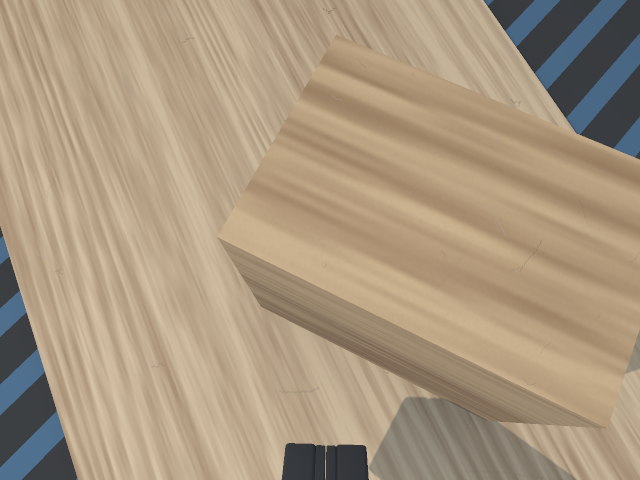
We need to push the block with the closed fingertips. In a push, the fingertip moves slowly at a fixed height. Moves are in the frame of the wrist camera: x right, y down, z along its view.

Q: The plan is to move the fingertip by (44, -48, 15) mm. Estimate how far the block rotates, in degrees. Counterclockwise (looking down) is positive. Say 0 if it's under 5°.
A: 40

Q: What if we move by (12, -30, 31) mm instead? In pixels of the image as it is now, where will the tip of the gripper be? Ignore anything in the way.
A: (365, 331)
